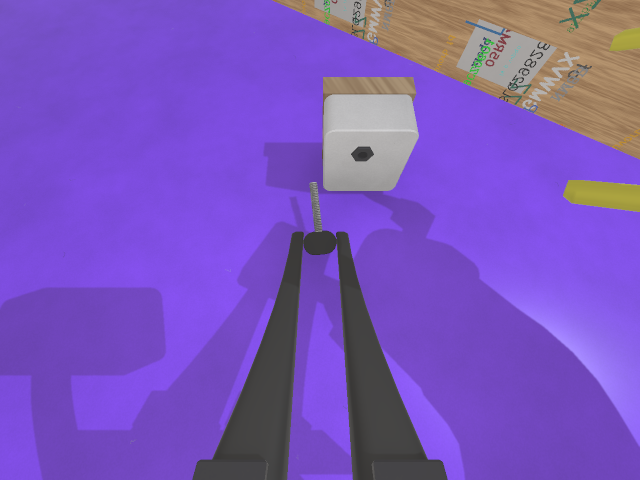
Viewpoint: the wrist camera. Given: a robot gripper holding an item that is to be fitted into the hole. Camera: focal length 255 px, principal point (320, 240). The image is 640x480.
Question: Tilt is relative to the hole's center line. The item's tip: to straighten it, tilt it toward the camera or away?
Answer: Away, by 14°.
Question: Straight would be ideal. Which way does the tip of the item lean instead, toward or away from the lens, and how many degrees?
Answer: Toward the lens, 14°
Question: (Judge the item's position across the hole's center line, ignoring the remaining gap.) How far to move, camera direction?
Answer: 19 mm toward the camera.
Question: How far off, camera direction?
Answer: 19 mm too far from the camera.
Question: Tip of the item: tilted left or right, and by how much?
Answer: Left by 5°
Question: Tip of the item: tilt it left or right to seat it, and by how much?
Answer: Right by 5°
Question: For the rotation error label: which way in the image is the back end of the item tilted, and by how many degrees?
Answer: Right, 5°
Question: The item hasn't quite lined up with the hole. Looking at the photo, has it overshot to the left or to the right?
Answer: It has overshot to the left.
